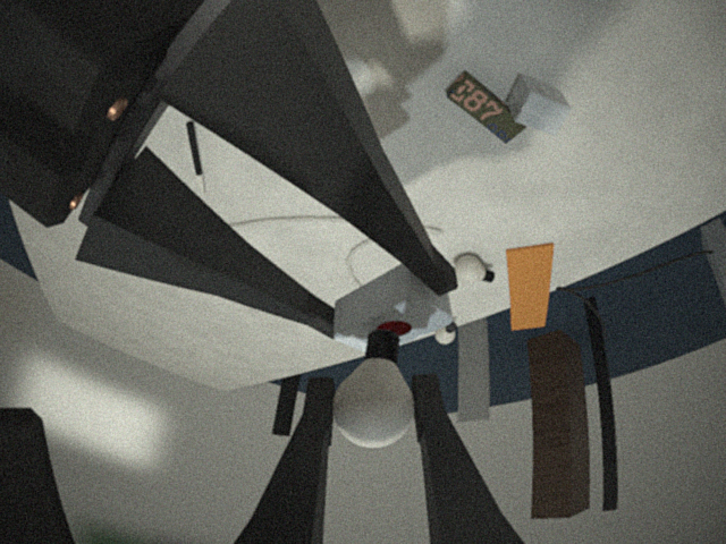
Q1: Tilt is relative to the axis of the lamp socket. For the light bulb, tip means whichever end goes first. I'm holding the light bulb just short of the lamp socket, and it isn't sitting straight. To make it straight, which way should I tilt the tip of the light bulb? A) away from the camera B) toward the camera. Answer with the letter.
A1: B
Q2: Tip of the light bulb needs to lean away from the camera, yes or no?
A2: No
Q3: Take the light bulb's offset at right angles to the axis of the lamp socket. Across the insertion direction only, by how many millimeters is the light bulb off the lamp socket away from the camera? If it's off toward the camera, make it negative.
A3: -2 mm
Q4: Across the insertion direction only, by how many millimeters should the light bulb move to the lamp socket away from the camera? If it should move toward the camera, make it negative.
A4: +2 mm
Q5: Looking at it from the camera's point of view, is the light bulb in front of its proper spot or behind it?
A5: front
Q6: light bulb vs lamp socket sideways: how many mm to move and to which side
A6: 4 mm, right
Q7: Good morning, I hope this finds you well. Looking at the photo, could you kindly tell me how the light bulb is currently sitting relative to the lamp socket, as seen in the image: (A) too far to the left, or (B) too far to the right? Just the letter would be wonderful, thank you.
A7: A
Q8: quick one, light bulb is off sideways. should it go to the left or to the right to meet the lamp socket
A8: to the right
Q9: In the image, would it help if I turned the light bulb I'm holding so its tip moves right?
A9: No
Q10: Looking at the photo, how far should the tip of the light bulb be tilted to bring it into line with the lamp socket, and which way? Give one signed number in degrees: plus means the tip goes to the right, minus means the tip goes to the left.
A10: -9°
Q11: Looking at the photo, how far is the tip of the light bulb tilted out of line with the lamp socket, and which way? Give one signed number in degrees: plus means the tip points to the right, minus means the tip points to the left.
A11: 9°
